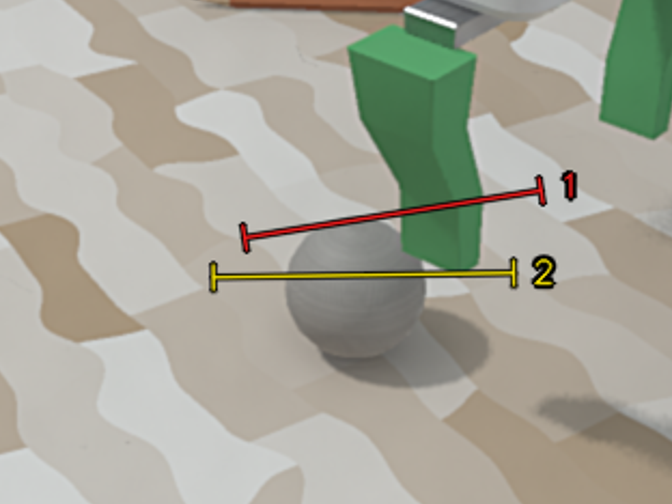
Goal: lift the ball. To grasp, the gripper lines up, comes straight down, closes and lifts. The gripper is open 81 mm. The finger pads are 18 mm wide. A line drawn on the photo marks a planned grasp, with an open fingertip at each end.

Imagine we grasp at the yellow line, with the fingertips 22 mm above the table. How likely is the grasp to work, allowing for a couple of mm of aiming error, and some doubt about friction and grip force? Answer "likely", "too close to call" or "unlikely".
likely
